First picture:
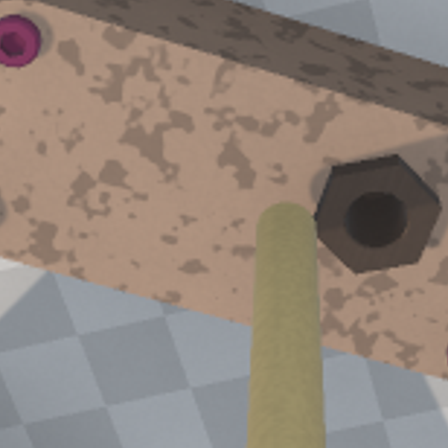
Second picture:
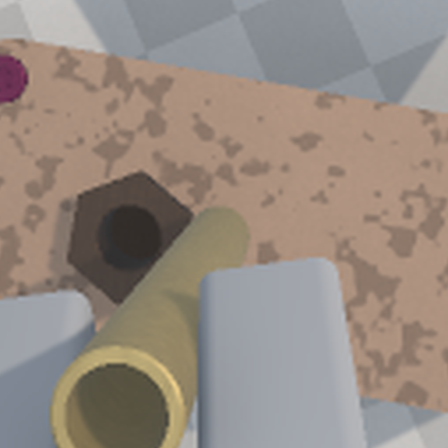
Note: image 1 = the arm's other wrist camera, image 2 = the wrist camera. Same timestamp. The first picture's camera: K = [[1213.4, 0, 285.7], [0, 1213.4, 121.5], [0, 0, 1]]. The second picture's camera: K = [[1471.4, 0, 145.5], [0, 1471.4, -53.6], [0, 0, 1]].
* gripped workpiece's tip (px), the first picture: (286, 228)
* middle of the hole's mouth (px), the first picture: (376, 220)
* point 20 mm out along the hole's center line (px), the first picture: (388, 307)
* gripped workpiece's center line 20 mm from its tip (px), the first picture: (286, 318)
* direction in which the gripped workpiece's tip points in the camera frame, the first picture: [0.00, -0.41, 0.91]
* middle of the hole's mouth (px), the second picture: (128, 238)
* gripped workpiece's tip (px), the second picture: (219, 236)
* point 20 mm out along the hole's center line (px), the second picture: (108, 255)
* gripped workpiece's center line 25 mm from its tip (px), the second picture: (206, 259)
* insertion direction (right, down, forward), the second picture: [0.10, 0.10, 0.99]
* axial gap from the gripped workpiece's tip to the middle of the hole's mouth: 3.7 mm
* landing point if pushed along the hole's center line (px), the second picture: (220, 233)
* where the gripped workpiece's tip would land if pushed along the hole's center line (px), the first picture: (286, 214)
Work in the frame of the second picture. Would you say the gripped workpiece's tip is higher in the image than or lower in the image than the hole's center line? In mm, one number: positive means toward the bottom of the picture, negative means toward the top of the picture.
-0.7
